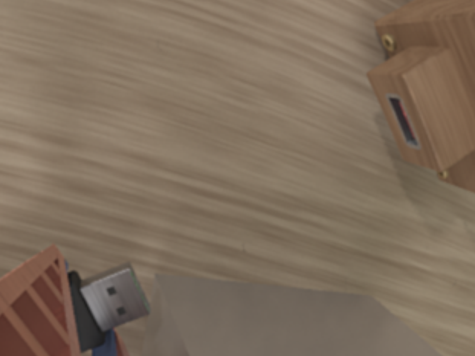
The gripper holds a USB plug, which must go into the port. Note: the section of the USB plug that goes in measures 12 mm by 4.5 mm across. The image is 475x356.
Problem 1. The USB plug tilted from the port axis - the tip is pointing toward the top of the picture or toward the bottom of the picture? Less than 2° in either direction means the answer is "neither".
down

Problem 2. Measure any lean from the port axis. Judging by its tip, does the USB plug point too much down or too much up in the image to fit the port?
down

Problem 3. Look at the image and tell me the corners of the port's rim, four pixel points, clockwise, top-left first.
(388, 97), (399, 98), (418, 146), (407, 143)

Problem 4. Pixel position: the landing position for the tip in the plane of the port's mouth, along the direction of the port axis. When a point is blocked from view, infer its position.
(405, 121)

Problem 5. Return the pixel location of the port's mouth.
(403, 121)

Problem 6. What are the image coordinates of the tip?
(140, 287)

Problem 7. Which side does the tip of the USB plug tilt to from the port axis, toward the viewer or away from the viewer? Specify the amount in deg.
3° toward

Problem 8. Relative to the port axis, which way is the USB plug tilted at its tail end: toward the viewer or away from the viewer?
away

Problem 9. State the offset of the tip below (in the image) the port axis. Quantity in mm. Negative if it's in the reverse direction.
0.3

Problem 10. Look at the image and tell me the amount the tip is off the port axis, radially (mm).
0.9
